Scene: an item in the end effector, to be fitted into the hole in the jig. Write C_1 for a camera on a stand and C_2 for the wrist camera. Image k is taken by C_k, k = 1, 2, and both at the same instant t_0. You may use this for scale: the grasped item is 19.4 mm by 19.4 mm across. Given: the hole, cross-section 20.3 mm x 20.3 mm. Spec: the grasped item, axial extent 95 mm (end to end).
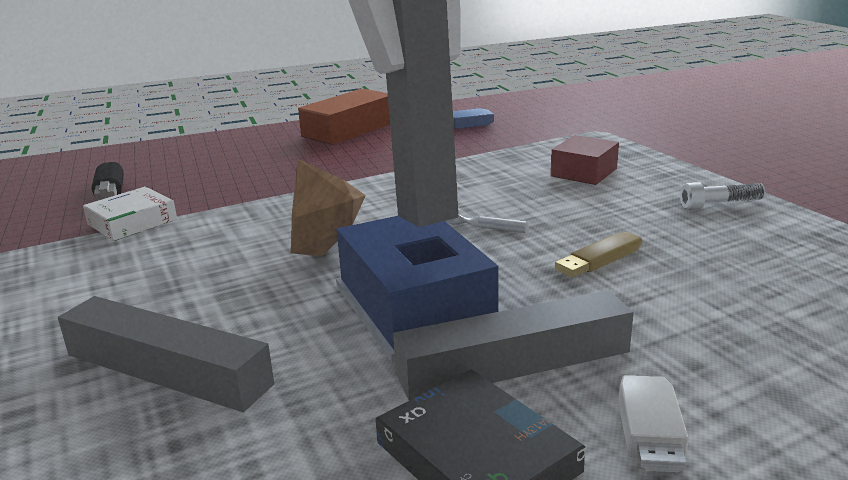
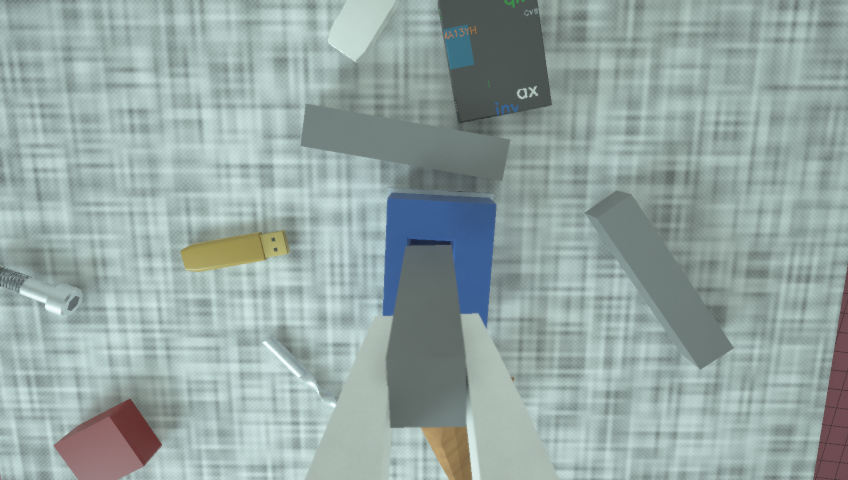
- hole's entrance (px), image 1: (426, 250)
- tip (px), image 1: (427, 216)
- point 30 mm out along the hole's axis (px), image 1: (423, 187)
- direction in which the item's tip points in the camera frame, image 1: [0.07, 0.93, 0.35]
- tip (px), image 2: (429, 267)
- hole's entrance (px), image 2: (430, 262)
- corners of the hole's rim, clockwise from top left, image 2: (409, 239), (453, 241), (451, 284), (407, 282)
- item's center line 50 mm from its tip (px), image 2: (428, 316)
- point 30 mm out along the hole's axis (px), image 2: (430, 279)
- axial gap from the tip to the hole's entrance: 16.8 mm
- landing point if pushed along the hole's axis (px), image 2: (429, 258)
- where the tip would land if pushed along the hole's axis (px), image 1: (429, 251)

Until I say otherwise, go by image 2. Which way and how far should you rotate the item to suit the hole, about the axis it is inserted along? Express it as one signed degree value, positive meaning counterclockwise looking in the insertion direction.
-4°

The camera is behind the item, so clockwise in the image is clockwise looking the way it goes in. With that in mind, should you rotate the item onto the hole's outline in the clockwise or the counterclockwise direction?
Rotate it in the clockwise direction.

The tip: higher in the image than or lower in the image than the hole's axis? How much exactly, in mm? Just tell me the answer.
higher, 1.8 mm

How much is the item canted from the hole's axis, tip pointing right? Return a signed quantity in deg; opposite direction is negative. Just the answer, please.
1

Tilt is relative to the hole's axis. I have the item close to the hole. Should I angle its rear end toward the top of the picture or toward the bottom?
Top

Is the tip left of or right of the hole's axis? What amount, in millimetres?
left, 0.6 mm

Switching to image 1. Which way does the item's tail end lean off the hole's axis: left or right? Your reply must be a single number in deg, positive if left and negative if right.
2

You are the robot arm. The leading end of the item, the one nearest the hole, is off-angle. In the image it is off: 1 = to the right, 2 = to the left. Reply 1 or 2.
1

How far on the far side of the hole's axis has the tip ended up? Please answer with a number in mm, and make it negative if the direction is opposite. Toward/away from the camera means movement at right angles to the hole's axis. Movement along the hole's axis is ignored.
-1.3

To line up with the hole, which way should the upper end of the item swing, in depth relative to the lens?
Toward the lens

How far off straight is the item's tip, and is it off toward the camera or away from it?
5°, toward the camera
